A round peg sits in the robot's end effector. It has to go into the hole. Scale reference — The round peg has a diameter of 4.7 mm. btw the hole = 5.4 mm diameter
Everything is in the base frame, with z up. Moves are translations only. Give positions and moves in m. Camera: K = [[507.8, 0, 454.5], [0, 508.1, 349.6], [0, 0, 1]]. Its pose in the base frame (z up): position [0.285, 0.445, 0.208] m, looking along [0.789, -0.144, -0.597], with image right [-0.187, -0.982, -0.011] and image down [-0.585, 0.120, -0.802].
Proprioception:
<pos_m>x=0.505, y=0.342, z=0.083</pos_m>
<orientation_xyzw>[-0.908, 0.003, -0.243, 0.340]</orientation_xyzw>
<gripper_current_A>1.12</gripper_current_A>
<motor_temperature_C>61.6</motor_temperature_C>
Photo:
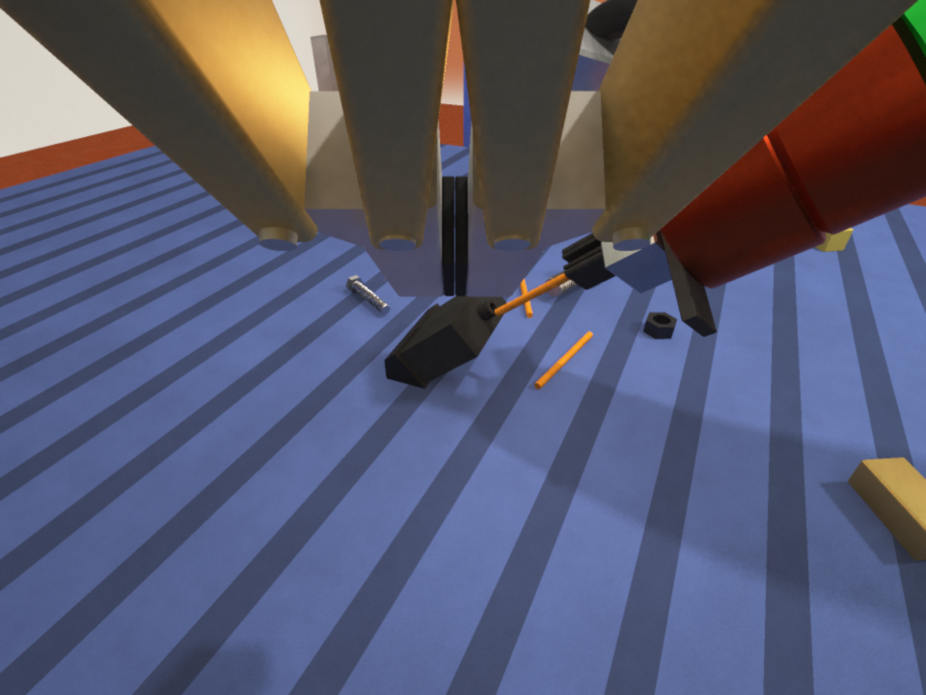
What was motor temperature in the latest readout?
61.6 C
